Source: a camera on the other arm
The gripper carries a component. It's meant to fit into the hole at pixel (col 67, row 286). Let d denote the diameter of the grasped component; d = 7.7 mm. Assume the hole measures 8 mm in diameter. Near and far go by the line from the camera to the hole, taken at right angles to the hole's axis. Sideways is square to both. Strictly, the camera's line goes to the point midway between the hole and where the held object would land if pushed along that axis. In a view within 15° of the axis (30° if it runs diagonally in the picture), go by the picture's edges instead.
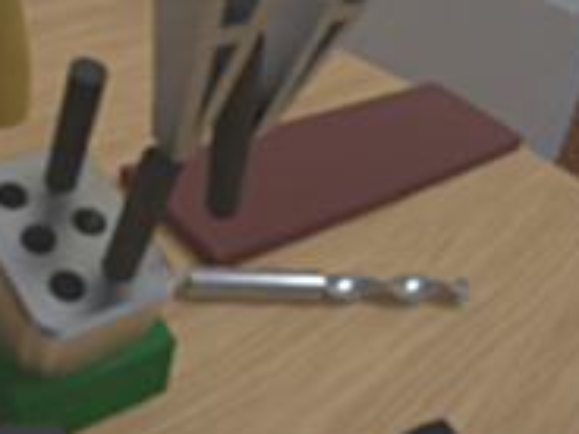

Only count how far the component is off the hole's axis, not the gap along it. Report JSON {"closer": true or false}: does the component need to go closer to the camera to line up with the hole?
{"closer": true}
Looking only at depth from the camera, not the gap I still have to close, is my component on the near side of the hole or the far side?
It's on the far side.
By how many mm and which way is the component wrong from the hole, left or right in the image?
22.2 mm right
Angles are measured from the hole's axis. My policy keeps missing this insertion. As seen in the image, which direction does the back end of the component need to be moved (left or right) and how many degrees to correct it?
Right, 11.4 degrees
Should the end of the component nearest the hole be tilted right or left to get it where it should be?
left
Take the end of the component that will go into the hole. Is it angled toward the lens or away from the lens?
Away from the lens
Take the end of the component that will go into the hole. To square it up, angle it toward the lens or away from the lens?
Toward the lens
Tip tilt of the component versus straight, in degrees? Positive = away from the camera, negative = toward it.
+15.8°
